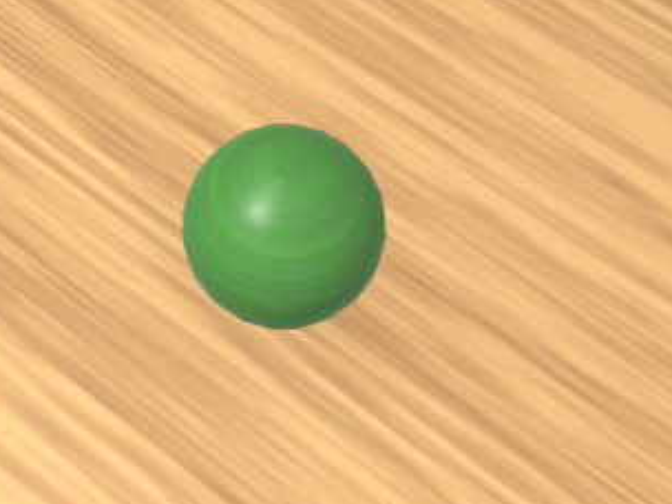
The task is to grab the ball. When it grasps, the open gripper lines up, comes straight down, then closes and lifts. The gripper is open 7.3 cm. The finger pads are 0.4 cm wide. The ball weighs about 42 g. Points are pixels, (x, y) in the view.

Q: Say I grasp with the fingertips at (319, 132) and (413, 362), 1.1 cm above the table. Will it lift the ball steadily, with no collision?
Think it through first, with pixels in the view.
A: Way in: clear.
The fingers overlap it by 3.0 cm from their tips.
They only catch its edge, so the first finger pushes it aside.
Answer: No.
